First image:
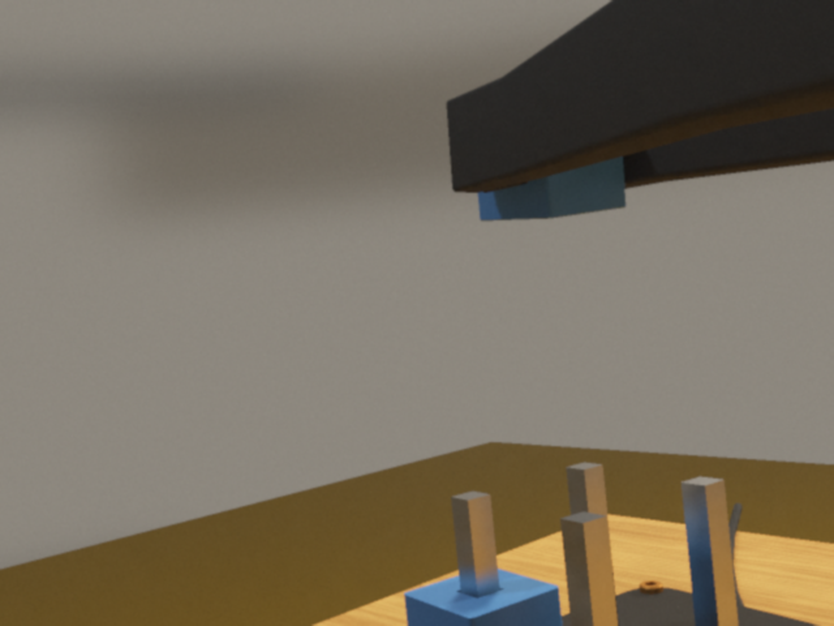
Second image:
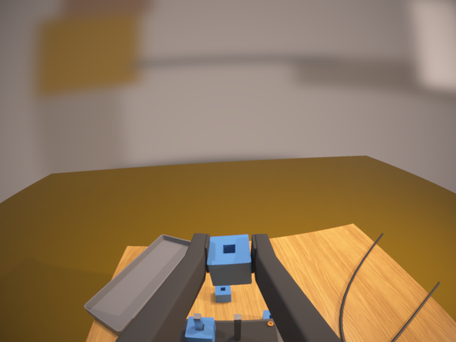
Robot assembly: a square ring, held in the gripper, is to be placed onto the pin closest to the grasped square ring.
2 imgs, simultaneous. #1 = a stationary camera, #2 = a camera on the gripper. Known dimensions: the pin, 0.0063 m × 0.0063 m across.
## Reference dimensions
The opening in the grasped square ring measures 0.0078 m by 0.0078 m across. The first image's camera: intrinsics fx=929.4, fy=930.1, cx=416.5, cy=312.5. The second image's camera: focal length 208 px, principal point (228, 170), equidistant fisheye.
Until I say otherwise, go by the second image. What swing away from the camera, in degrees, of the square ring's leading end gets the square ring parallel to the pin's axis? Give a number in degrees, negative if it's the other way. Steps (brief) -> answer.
If it were straight, the square ring would be seen about 45° from end-on
It's seen about 40° from end-on
Its back end leans 45 - 40 = 5° closer to the camera, so its leading end points farther from the camera
Answer: -5
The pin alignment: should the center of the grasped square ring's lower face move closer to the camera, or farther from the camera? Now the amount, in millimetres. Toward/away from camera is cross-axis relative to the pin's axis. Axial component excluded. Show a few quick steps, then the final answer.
The second image: leading end at (232, 270), pin at (237, 316)
The first image: leading end at (552, 214), pin at (584, 466)
Let g be the gap along the axis, d the offset away from the second image's camera, and s the offset to the right in the second image
s ≈ -3.7 mm
In the second image it looks 32.2 mm out along the axis: 0.54 g + 0.84 d + 0.01 s = 32.2
In the first image it looks 60.1 mm out along the axis: 0.98 g + 0.14 d + 0.13 s = 60.1
Solving: g = 62.0 mm, d = -1.5 mm
Answer: 1.5 mm farther
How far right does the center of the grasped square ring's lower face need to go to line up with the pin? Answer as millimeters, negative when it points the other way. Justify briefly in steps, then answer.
Leading end at (232, 270), pin at (237, 316)
Gap along the axis ≈ 61.9 mm
Pushed straight on, it lands at (233, 318)
Its miss has a component of 4.2 px left
Scale that way ≈ 1.15 px/mm
Offset = 4.2 / 1.15 = 3.7 mm
Answer: 3.7
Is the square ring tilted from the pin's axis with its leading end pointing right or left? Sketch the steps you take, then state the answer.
Leading end at (232, 270)
20 mm back along its center line: (229, 250)
If it were straight, that would be at (231, 248)
The difference has a component of 2.3 px left
At about 1.6 px/mm, that's 2.3 / 1.6 = 1.4 mm
Its back end leans asin(1.4 / 20) = 4° that way, so its leading end points right
Answer: Right
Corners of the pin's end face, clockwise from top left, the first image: (566, 467), (584, 462), (602, 464), (584, 469)
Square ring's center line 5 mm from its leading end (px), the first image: (550, 193)
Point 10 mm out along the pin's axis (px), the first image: (580, 425)
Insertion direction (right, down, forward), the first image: [0.10, 0.99, 0.02]
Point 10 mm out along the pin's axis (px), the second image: (237, 310)
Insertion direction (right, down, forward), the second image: [0.03, 0.96, 0.29]
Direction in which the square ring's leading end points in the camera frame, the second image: [0.10, 0.92, 0.39]
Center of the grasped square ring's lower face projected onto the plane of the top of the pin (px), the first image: (577, 469)
